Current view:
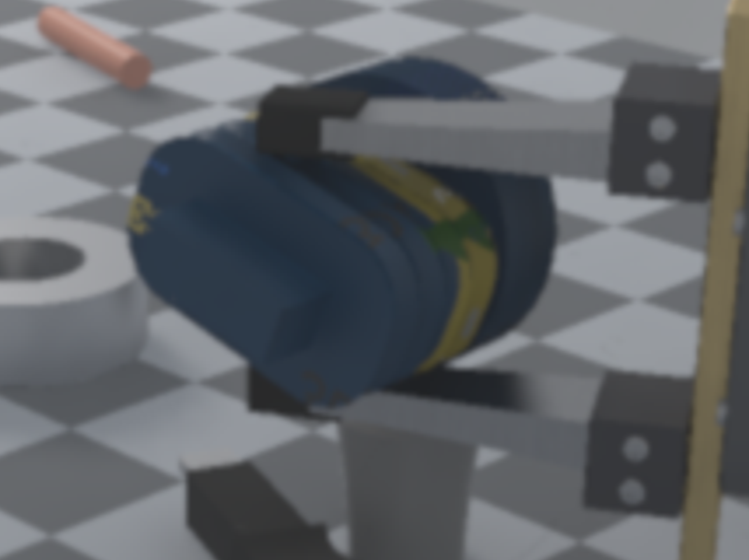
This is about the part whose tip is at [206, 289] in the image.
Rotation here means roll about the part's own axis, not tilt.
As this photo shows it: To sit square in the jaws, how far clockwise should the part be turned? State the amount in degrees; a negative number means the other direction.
-19.3
